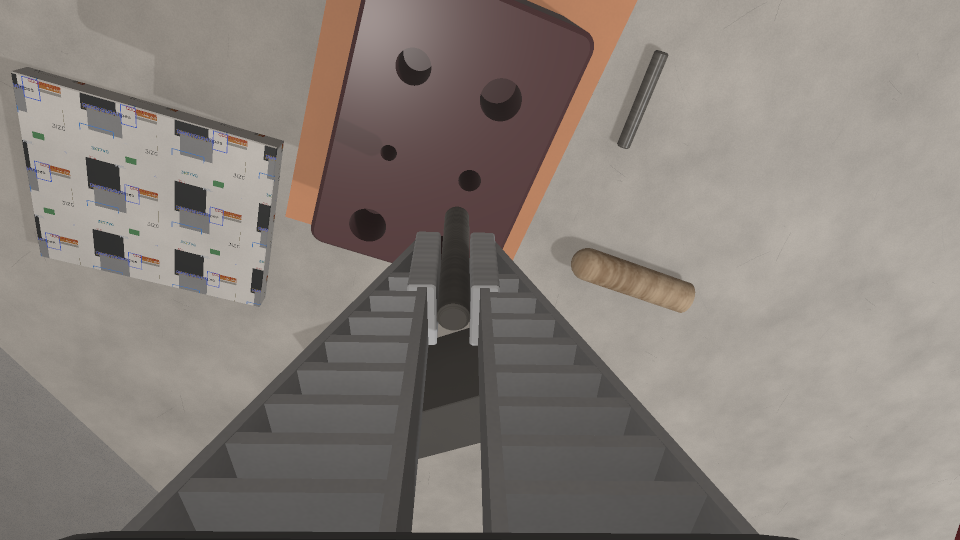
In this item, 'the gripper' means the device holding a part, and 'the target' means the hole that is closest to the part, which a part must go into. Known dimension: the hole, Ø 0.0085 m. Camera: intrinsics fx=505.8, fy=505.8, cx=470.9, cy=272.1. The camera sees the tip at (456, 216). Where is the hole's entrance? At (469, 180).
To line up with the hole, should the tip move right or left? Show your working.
Tip at (456, 216), hole at (469, 180)
Gap along the axis ≈ 26.8 mm
Pushed straight in, it lands at (458, 184)
Its miss has a component of 11.4 px left
Scale that way ≈ 2.68 px/mm
Offset = 11.4 / 2.68 = 4.3 mm
Answer: right

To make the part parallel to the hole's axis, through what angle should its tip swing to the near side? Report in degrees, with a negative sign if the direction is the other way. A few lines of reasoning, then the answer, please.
If it were straight, the part would be seen about 26° from end-on
It's seen about 26° from end-on
Its tail end leans 26 - 26 = 0°
Answer: 0

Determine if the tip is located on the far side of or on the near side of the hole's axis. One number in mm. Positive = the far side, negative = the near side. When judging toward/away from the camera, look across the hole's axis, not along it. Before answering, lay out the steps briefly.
Tip at (456, 216), hole at (469, 180)
Gap along the axis ≈ 26.8 mm
Pushed straight in, it lands at (458, 184)
Its miss has a component of 4.3 px to the far side
Scale that way ≈ 2.52 px/mm
Offset = 4.3 / 2.52 = 1.7 mm
Answer: 1.7
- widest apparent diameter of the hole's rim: 23 px
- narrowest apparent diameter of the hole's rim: 21 px
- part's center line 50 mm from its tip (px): (453, 306)
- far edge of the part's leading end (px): (456, 225)
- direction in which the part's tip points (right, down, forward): [-0.01, -0.53, 0.85]
